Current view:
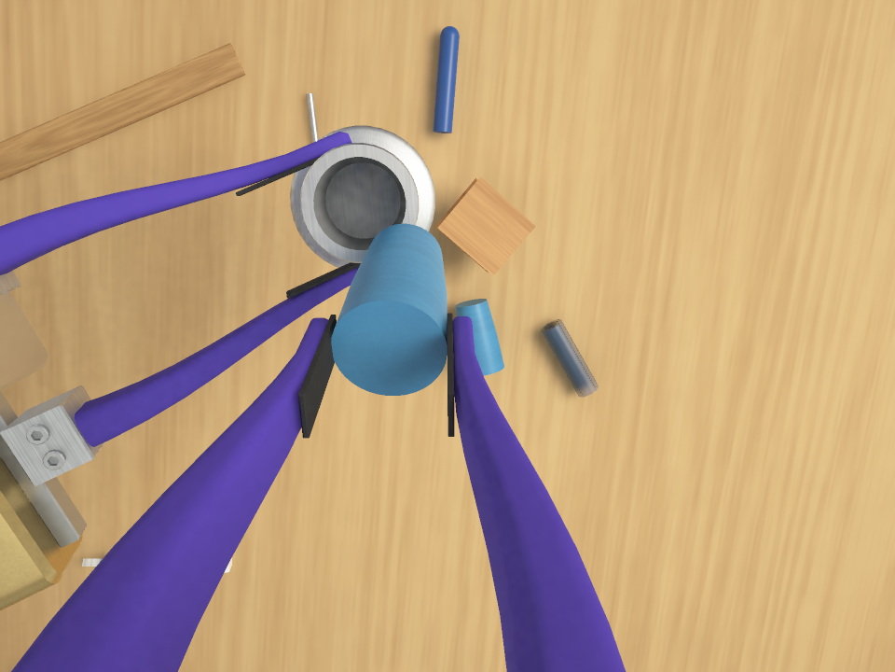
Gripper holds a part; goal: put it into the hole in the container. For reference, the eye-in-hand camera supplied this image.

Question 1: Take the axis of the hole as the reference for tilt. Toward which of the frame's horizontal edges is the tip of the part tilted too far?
Toward the top edge
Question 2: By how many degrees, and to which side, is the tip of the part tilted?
7° to the right
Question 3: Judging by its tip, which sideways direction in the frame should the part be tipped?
Left
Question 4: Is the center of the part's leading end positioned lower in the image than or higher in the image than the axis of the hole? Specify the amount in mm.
Lower, 13.1 mm
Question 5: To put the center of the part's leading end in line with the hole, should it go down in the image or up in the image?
Up
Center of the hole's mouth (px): (360, 204)
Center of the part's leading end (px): (405, 257)
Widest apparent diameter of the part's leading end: 74 px
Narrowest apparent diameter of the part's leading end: 65 px
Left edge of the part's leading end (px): (369, 255)
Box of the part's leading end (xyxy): [369, 223, 442, 289]
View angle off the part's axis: 28 deg
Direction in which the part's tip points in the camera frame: [0.03, -0.55, 0.83]
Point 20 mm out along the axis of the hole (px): (357, 206)
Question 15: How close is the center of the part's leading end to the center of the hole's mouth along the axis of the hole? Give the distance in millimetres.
Can't tell exactly from nearly end-on: roughly 0 to 10 mm. A look from the side would settle it.
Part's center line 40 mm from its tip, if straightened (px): (414, 278)
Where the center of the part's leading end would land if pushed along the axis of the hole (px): (405, 256)
